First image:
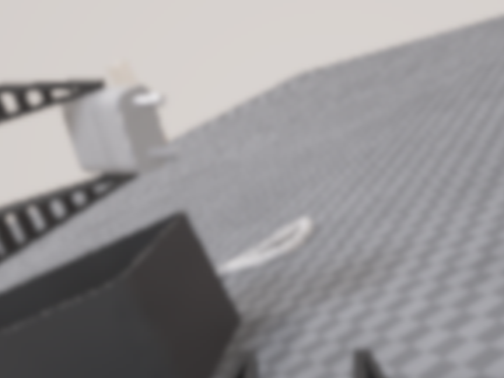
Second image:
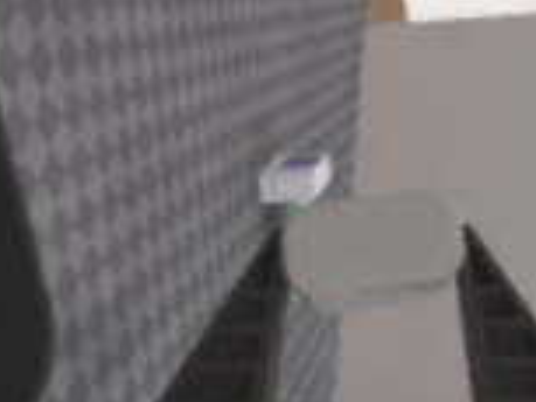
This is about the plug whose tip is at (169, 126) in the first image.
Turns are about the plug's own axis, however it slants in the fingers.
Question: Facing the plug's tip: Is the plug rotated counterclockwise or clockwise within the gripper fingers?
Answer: Clockwise

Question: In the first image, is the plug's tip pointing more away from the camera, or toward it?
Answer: Toward

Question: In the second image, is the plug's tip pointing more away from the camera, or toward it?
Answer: Away
